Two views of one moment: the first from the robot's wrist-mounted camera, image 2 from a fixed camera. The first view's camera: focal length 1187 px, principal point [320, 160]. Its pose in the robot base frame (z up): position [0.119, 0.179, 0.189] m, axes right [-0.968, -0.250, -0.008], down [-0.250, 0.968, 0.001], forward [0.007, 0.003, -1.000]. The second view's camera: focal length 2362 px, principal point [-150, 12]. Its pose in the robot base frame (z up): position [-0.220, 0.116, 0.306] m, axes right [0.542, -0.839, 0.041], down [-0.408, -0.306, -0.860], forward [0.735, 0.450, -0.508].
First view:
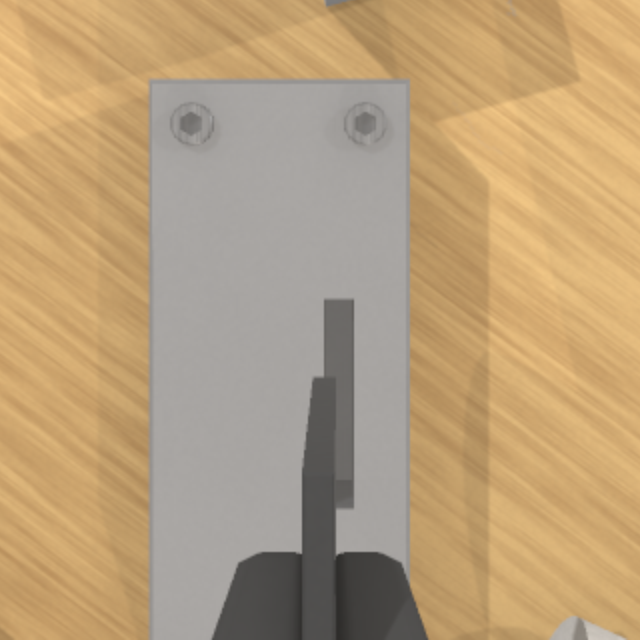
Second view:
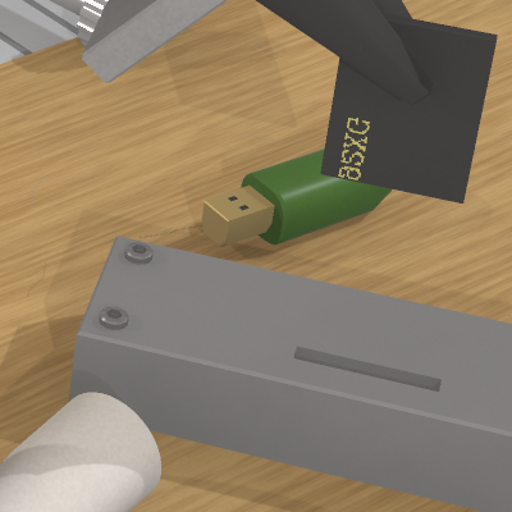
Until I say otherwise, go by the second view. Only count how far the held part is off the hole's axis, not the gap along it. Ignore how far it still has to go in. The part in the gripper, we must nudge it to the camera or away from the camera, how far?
To the camera, 2 mm.
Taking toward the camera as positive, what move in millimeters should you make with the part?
2 mm
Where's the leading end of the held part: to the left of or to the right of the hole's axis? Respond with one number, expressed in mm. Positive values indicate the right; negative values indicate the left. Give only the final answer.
-2
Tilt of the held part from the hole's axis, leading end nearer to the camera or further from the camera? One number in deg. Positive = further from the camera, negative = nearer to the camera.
0
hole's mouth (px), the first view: [339, 403]
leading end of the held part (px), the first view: [324, 509]
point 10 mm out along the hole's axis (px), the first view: [339, 422]
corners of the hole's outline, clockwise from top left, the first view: [324, 299], [354, 299], [354, 508], [324, 508]
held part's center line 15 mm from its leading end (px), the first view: [322, 567]
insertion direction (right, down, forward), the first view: [0.01, 0.00, 1.00]
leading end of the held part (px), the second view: [391, 186]
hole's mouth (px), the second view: [367, 368]
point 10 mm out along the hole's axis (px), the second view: [376, 323]
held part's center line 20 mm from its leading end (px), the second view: [410, 85]
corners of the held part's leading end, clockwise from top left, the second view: [322, 168], [464, 197], [463, 204], [320, 174]
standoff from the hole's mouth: 38 mm
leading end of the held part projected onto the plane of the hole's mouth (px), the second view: [358, 360]
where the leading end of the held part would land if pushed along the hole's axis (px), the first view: [325, 418]
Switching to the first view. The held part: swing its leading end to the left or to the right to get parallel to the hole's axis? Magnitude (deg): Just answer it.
0°
